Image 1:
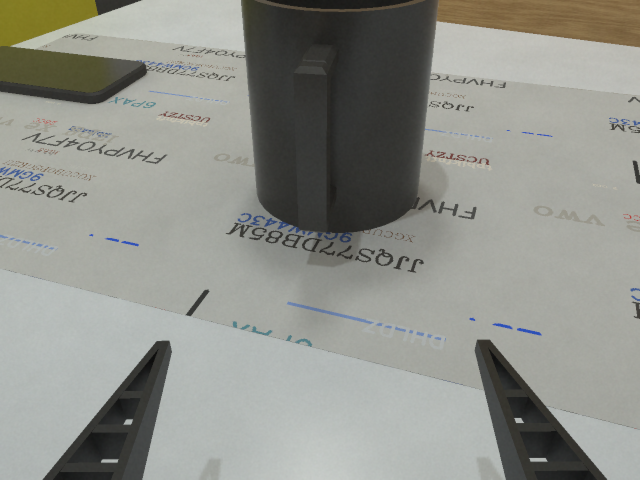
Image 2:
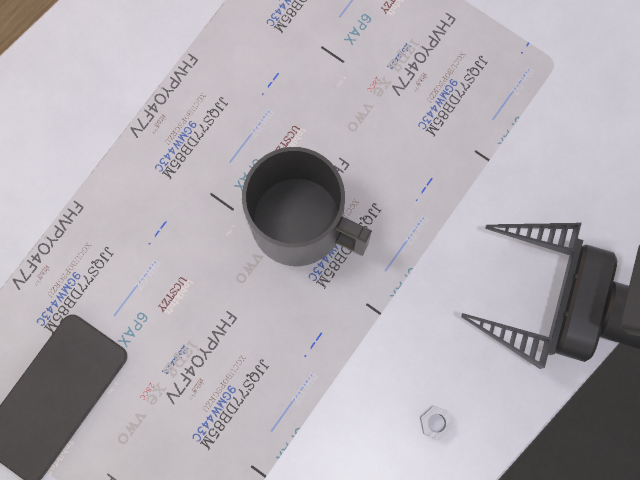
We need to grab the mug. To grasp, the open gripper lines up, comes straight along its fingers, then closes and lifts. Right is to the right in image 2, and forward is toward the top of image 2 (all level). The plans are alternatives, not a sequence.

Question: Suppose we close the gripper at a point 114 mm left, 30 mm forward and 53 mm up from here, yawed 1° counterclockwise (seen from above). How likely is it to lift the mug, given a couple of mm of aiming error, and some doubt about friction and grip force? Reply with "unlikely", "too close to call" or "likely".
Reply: unlikely

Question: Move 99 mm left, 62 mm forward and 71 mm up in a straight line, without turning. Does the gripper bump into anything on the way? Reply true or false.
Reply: false

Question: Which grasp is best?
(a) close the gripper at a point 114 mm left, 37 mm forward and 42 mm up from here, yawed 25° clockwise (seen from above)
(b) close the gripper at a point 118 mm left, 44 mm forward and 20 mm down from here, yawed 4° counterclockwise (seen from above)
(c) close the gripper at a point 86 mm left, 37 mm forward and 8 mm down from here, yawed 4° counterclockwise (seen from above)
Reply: (b)

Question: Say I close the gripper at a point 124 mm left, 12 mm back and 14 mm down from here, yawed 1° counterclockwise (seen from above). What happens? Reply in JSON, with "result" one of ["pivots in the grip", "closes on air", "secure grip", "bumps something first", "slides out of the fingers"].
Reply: {"result": "bumps something first"}

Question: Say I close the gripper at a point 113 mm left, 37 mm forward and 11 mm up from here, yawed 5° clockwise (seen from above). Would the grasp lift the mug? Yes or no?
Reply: Yes

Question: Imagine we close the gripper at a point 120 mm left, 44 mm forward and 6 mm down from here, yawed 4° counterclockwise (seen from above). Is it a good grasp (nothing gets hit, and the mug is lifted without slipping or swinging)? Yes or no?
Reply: Yes

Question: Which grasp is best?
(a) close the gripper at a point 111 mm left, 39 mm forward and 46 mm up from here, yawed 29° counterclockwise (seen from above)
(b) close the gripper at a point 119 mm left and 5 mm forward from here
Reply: (b)

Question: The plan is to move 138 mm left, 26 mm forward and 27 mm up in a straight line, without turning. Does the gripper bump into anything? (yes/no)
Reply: yes

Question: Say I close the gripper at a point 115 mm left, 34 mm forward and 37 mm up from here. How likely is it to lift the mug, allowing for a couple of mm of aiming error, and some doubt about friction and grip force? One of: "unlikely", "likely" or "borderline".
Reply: borderline
